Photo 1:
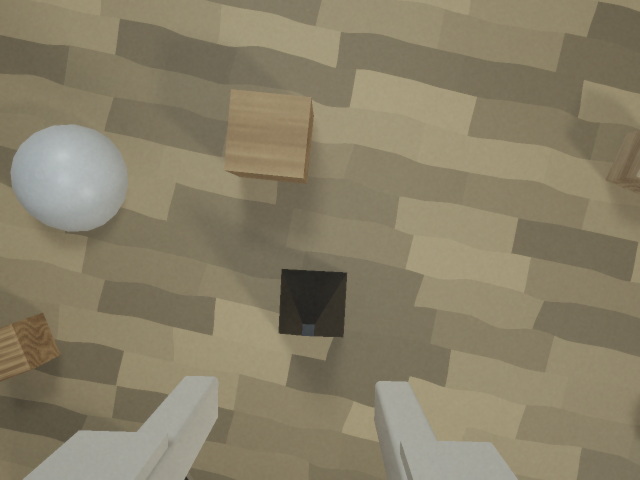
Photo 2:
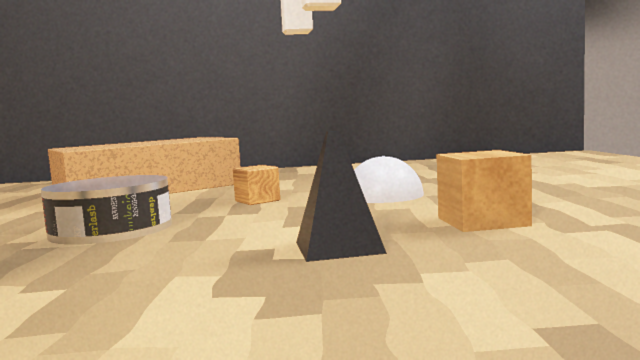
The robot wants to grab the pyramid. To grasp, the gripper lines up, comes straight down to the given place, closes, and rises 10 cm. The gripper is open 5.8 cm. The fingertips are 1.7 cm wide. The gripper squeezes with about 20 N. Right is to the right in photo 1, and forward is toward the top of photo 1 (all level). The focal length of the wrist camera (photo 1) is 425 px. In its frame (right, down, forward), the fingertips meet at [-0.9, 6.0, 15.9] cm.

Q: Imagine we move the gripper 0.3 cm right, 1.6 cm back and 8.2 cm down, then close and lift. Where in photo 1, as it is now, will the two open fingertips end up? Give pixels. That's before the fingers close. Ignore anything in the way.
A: [261, 362] and [363, 364]

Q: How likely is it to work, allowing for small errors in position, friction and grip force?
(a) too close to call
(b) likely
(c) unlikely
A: c
